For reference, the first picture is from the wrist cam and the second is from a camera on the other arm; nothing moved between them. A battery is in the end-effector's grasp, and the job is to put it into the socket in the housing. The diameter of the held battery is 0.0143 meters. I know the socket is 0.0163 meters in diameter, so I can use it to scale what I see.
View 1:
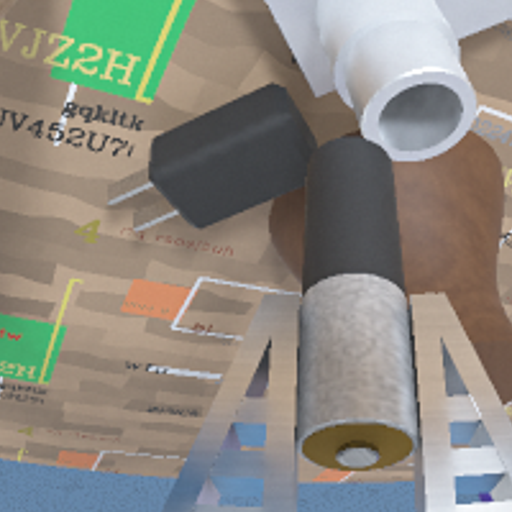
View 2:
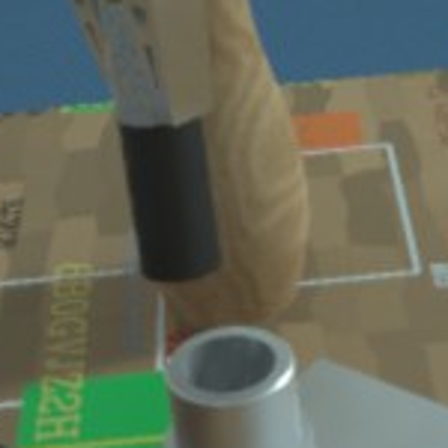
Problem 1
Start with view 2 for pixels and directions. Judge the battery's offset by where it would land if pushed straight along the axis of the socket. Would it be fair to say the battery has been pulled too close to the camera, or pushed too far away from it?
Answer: pushed

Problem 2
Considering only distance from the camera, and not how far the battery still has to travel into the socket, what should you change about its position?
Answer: Move it closer to the camera

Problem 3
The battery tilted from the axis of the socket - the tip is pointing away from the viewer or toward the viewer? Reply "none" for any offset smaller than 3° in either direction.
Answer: Toward

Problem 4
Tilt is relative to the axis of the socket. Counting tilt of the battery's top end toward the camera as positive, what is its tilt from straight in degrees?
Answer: -11°
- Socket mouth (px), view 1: (420,118)
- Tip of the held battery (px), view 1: (349,169)
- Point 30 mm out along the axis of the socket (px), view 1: (474,244)
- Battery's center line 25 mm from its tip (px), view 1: (353,286)
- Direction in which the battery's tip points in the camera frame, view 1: [0.00, -0.64, 0.77]
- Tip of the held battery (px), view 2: (181,268)
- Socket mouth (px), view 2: (229,363)
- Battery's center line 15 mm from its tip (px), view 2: (169,188)
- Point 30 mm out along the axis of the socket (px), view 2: (209,216)
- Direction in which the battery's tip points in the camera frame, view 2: [0.12, 0.93, 0.34]
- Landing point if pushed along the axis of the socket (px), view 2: (189,320)
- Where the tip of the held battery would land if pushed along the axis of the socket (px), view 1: (337,125)

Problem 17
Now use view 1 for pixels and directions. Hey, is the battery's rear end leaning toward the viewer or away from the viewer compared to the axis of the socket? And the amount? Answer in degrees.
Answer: Toward, 7°

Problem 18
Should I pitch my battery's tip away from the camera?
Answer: No.

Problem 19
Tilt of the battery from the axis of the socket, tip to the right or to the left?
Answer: Right

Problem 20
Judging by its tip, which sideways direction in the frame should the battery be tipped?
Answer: Left

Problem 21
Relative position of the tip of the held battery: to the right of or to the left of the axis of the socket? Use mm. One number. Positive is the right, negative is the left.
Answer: -15

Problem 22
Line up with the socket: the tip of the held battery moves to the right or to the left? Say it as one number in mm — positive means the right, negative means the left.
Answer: 15
